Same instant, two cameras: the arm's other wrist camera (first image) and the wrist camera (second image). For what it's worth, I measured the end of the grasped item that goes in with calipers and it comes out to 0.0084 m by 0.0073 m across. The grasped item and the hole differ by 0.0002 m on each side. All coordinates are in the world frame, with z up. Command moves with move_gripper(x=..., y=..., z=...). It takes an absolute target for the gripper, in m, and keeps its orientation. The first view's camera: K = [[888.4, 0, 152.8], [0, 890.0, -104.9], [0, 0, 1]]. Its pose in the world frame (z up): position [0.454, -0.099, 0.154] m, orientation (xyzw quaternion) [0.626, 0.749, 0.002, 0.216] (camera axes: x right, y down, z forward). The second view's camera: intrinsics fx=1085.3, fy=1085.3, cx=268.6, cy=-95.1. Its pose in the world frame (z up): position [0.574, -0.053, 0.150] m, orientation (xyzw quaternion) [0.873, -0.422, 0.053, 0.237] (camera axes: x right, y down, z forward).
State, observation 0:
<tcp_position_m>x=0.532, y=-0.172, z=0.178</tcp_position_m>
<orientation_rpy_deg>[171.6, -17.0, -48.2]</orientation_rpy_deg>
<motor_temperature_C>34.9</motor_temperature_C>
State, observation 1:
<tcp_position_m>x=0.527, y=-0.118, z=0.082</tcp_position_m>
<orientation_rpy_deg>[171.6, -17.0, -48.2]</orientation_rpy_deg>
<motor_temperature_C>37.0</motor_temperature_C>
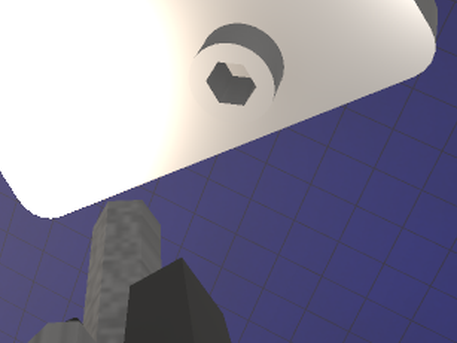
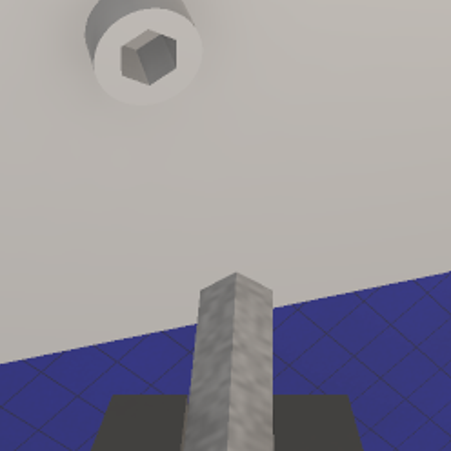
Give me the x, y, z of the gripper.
x=0.527, y=-0.118, z=0.082

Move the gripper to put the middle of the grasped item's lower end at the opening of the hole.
move_gripper(x=0.530, y=-0.115, z=0.037)

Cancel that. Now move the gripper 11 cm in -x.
move_gripper(x=0.417, y=-0.118, z=0.082)
